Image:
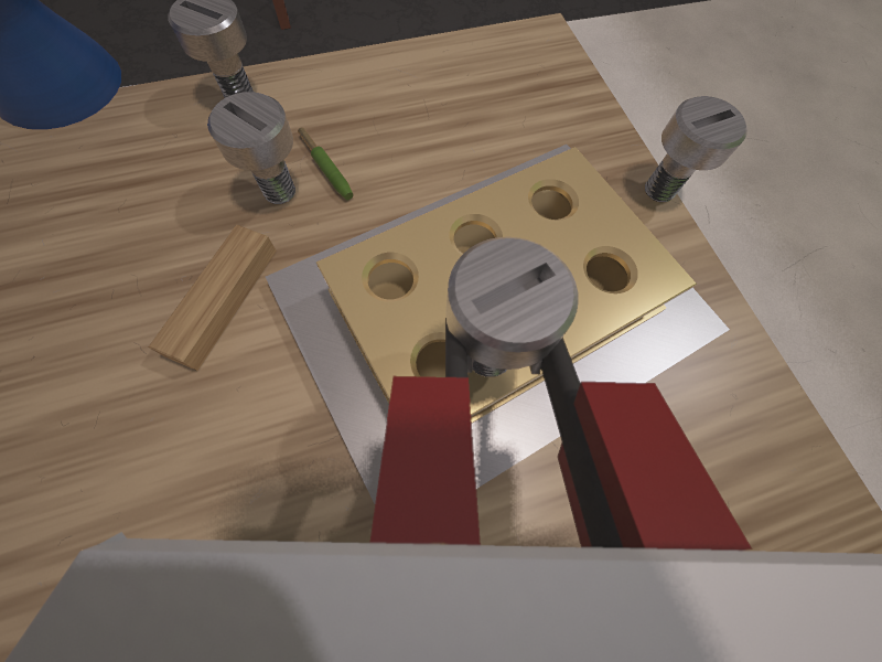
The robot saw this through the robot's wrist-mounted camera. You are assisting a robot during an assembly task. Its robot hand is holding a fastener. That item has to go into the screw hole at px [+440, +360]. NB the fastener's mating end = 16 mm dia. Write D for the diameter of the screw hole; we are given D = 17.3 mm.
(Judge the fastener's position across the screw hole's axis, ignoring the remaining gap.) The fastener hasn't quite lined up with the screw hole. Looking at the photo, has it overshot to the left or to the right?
It has overshot to the right.
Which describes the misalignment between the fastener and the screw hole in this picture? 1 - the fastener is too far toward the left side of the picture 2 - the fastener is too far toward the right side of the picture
2
